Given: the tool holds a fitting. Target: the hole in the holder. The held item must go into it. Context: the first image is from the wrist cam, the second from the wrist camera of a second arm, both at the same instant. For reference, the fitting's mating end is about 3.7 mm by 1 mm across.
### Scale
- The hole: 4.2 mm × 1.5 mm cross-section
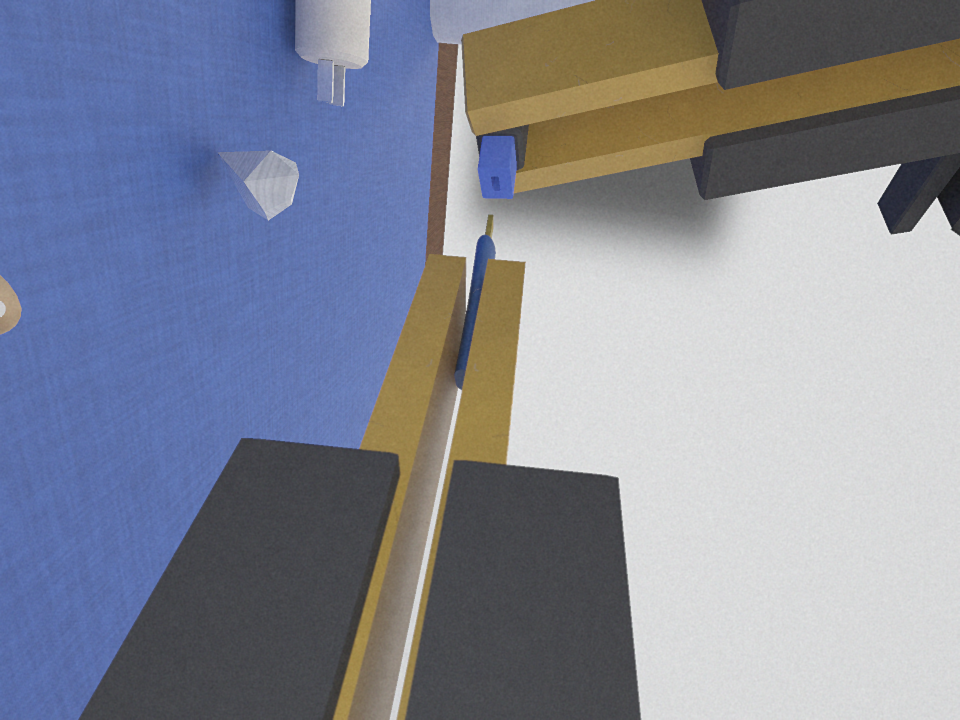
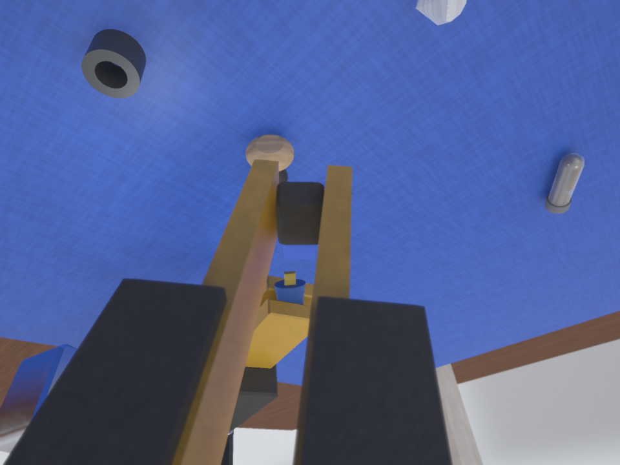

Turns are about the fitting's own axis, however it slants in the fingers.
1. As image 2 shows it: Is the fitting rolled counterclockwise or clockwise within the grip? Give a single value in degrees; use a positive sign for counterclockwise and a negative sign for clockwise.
0
